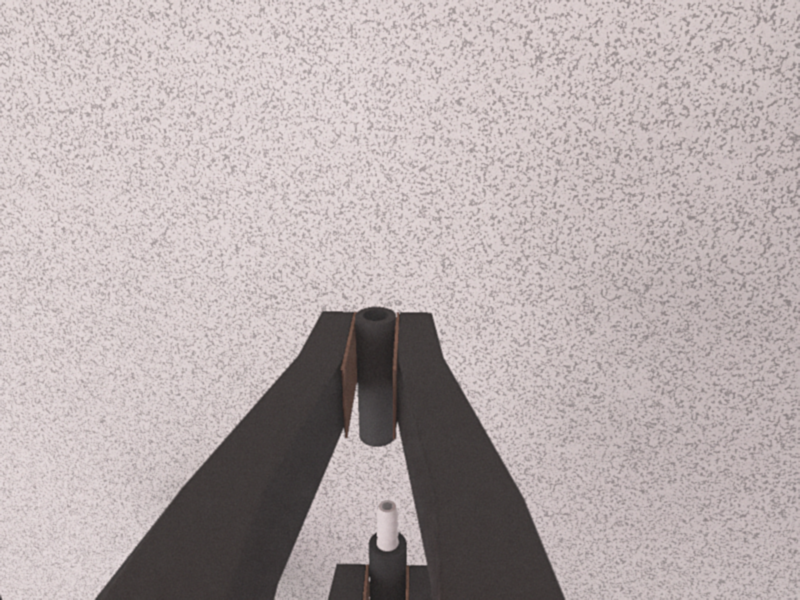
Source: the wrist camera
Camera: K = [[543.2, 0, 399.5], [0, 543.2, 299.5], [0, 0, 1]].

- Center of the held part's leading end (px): (377, 435)
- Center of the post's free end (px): (387, 506)
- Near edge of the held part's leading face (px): (377, 447)
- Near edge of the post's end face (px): (387, 512)
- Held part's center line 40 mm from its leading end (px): (375, 315)
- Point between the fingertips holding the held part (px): (377, 342)
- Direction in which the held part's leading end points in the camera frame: [0.00, 0.91, 0.41]
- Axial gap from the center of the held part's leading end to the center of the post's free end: 17 mm
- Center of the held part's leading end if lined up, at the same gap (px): (386, 458)
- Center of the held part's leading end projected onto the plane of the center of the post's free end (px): (378, 481)
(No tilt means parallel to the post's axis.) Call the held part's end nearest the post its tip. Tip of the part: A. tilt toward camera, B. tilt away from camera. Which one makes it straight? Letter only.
A
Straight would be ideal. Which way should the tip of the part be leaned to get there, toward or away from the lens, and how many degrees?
Toward the lens, 2.6°
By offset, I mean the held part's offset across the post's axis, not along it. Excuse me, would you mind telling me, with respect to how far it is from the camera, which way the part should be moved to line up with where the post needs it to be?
Nearer the camera
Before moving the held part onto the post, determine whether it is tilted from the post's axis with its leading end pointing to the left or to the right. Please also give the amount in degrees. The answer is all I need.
0.0°
